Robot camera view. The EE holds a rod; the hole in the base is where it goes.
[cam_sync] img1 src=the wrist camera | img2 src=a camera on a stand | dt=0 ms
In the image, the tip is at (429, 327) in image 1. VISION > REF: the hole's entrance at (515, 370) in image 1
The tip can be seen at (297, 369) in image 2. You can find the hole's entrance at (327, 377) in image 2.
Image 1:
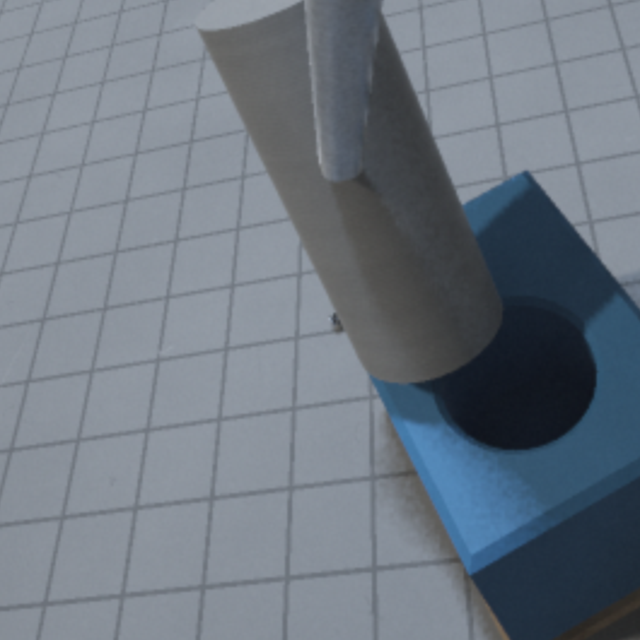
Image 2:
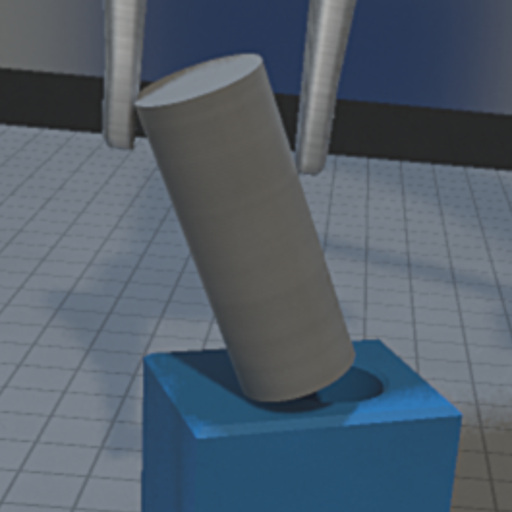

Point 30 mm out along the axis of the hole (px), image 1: (471, 256)
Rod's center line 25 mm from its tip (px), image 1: (367, 191)
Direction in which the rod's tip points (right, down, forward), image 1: [0.38, 0.86, 0.35]
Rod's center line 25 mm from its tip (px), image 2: (257, 251)
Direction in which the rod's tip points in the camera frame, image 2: [0.27, 0.82, 0.51]
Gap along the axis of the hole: 0.6 cm
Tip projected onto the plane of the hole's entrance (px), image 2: (296, 396)
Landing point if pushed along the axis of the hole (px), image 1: (438, 346)

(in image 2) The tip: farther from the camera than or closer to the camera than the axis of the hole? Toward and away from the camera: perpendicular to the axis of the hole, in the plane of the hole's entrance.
Closer

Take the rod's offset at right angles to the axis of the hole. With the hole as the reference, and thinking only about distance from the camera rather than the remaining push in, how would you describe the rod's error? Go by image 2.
Closer to the camera than the target

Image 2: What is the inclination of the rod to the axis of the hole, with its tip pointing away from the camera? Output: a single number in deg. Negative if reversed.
+6.0

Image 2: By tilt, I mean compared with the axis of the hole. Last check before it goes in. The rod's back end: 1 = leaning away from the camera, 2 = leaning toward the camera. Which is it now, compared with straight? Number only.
2

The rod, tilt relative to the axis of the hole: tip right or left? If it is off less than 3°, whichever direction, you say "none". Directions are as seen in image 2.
Right

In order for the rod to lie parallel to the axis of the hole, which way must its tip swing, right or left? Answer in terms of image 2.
Left
